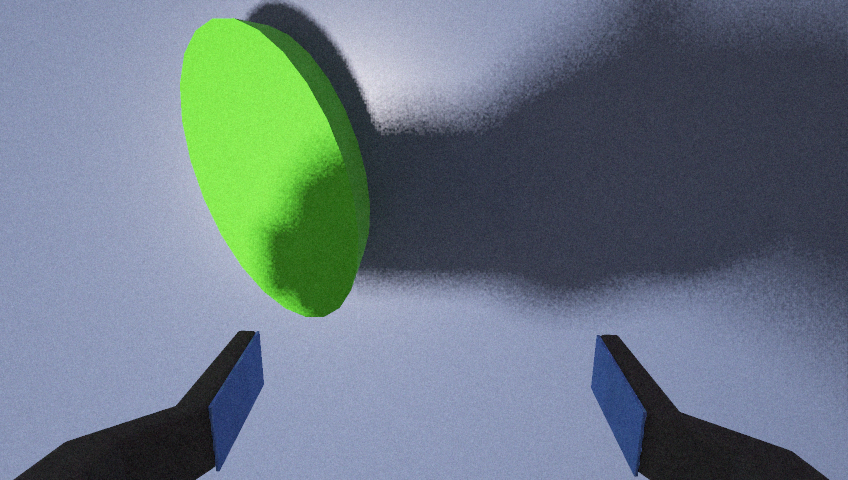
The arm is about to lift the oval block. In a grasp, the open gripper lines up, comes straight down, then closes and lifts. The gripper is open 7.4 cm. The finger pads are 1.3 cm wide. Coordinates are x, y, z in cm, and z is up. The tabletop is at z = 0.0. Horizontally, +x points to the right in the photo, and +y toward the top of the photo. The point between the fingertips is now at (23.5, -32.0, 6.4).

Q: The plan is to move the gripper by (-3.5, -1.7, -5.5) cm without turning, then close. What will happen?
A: The fingers miss it, and close on air.

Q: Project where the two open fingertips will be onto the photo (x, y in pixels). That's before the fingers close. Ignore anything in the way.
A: (207, 320) and (434, 323)

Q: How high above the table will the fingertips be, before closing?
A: 0.9 cm
